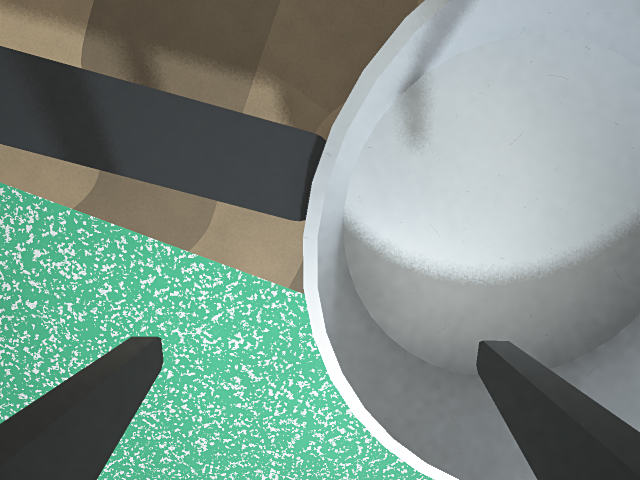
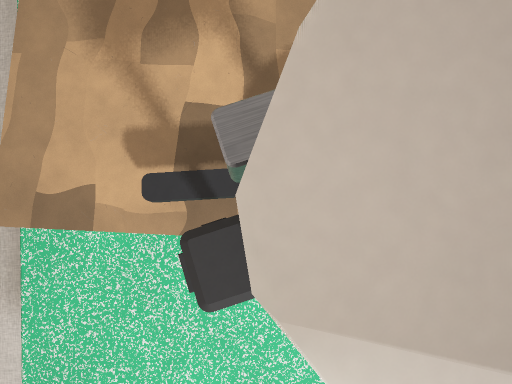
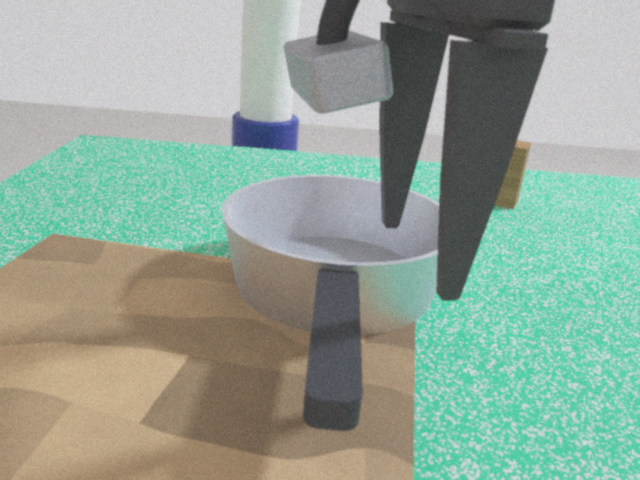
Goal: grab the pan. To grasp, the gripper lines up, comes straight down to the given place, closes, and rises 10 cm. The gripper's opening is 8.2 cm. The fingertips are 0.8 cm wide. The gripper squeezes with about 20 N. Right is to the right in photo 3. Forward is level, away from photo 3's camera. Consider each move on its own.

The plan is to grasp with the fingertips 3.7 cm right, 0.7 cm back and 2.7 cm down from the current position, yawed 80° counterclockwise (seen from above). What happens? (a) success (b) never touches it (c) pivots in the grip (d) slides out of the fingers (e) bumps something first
e

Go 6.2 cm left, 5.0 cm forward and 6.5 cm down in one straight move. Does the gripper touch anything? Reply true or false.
true

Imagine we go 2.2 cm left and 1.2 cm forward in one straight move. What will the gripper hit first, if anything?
Nothing
